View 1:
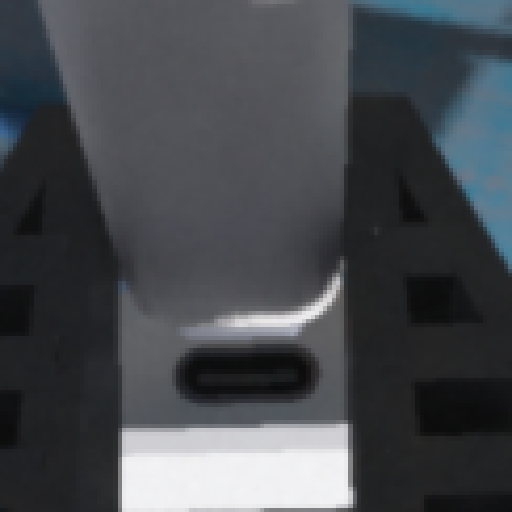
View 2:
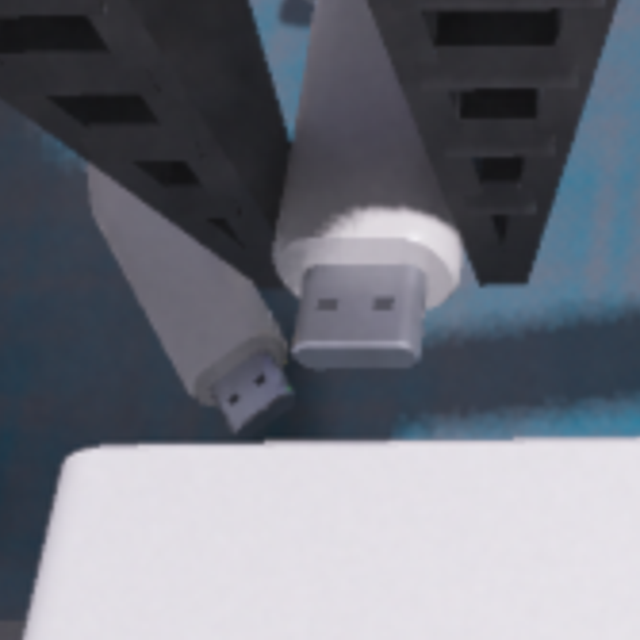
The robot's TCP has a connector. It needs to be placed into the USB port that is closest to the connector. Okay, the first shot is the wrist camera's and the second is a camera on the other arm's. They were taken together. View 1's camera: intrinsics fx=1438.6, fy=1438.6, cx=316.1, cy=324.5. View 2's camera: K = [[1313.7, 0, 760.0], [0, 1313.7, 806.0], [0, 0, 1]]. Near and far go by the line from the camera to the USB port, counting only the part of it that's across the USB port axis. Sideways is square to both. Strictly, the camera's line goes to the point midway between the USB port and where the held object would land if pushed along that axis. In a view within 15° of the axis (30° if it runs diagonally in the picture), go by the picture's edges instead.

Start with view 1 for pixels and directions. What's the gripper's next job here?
It's lined up and straight, so guide it straight in.
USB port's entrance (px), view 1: [247, 374]
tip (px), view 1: [239, 319]
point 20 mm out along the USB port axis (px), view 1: [230, 249]
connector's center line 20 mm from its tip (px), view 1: [219, 164]
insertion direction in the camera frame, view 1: [0.00, 0.38, 0.93]
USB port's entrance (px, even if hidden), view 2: [339, 481]
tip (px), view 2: [355, 357]
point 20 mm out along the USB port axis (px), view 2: [371, 239]
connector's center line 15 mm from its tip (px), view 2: [377, 187]
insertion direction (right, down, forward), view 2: [0.02, 0.92, -0.38]
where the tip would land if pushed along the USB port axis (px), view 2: [339, 481]
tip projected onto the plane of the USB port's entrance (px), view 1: [247, 374]
